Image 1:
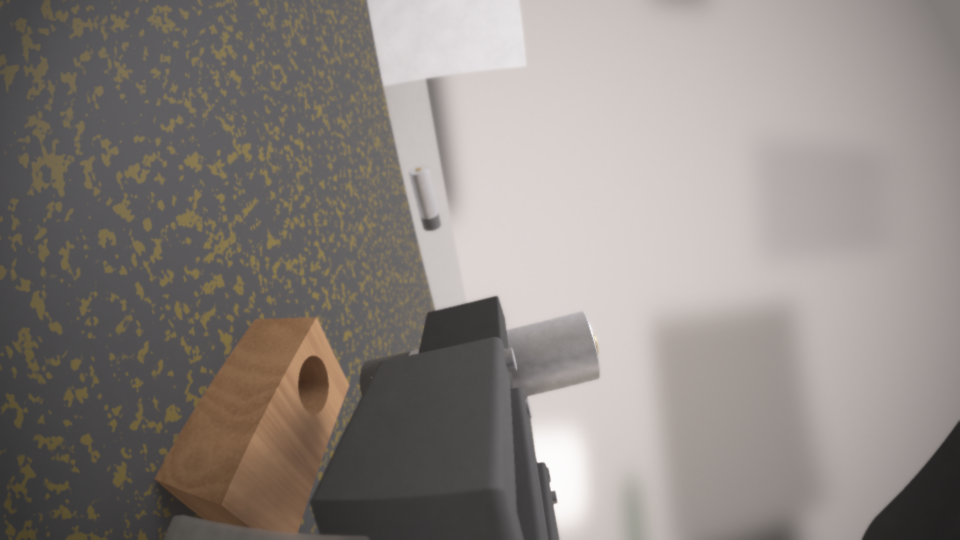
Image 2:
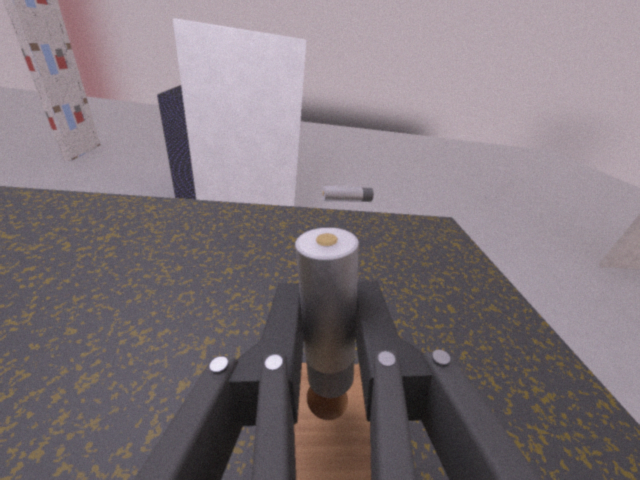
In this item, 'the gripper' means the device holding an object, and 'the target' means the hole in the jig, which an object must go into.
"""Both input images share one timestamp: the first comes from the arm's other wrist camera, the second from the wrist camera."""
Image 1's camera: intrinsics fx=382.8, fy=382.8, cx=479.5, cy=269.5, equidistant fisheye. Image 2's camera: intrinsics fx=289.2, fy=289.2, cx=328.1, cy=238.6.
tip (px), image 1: [374, 391]
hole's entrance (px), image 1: [314, 384]
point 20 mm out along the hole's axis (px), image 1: [363, 386]
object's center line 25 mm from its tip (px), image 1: [446, 378]
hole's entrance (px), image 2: [327, 397]
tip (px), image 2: [330, 375]
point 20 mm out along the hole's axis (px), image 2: [332, 375]
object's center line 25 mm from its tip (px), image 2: [329, 336]
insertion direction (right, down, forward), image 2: [-0.13, 0.82, 0.55]
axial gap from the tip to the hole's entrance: 25.6 mm
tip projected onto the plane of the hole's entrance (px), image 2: [323, 404]
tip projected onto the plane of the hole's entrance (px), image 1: [308, 388]
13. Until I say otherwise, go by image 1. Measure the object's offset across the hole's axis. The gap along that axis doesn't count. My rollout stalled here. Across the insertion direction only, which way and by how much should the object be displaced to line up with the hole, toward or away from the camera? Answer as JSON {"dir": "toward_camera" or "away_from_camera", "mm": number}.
{"dir": "away_from_camera", "mm": 3.7}
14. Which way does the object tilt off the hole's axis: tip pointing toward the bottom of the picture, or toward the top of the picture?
down
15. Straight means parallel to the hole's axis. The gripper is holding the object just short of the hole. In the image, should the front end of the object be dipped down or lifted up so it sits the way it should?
up
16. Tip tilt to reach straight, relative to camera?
3° toward the camera.
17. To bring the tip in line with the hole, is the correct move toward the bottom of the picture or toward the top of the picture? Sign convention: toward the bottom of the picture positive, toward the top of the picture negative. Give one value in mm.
-1.4
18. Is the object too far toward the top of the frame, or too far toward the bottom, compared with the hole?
Too far toward the bottom
